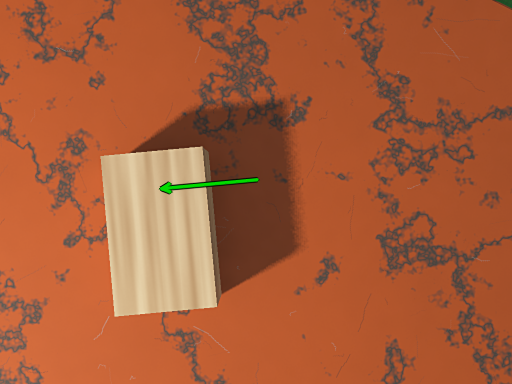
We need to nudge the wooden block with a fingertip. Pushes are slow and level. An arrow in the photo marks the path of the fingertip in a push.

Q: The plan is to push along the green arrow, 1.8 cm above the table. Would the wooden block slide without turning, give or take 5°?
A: No.

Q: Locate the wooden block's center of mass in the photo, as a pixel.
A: [164, 229]
